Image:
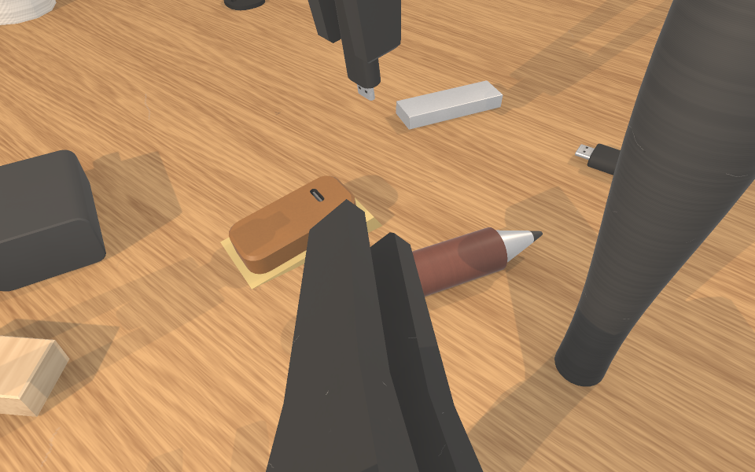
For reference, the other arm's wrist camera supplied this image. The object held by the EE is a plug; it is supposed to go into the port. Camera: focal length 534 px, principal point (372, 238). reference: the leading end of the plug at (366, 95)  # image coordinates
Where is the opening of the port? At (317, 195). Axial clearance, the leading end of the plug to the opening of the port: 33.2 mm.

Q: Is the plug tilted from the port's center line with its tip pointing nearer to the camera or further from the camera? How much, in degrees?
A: 0 deg
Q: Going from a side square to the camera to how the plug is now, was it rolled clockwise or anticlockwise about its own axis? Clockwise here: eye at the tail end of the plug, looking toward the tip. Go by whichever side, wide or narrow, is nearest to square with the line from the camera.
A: Anticlockwise
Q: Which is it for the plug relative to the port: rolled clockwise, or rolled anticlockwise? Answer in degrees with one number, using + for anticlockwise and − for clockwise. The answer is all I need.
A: +6
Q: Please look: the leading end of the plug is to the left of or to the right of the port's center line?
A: Right
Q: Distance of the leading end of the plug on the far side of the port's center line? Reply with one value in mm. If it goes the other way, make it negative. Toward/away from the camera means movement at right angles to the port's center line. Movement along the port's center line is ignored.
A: +12
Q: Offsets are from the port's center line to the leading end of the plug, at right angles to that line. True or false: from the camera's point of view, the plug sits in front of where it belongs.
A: False
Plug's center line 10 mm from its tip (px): (363, 72)
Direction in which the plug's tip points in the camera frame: [0.11, 0.64, 0.76]
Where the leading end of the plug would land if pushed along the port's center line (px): (376, 163)
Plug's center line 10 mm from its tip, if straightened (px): (363, 72)
